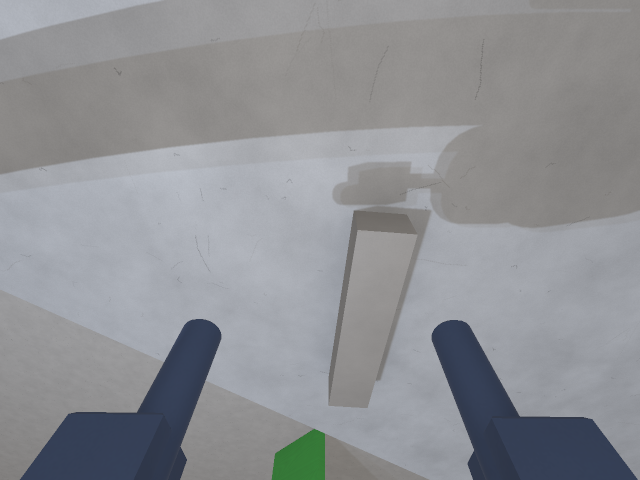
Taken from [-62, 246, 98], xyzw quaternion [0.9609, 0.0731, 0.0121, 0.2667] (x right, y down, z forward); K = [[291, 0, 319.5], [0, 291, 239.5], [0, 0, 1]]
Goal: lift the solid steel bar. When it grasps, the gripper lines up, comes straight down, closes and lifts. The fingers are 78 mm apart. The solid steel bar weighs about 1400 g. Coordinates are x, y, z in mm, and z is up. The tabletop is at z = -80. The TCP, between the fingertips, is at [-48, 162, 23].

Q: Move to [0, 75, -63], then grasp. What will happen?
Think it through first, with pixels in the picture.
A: Open fingertips: [319, 328] and [418, 328]
Their height above the table: 17 mm
Way in: clear.
The fingers overlap it by 10 mm from their tips.
Width at the pads: 36 mm
Once gripped, the pads press on it about 5° from head-on.
Weight: about 1400 g
Center of mass: [361, 324], 1 mm horizontally from the middle of where it's gripped
The pads can hold that.
Answer: It's held firmly, and lifts cleanly.

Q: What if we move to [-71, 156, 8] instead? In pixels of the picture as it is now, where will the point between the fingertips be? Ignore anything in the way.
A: [271, 308]

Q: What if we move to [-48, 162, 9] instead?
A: [325, 306]

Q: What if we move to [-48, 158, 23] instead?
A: [324, 338]

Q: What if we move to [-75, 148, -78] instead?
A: [283, 226]

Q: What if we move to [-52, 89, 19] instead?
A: [296, 422]

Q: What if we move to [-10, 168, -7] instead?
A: [410, 280]

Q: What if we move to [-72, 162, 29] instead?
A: [259, 337]

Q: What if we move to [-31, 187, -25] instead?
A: [369, 220]
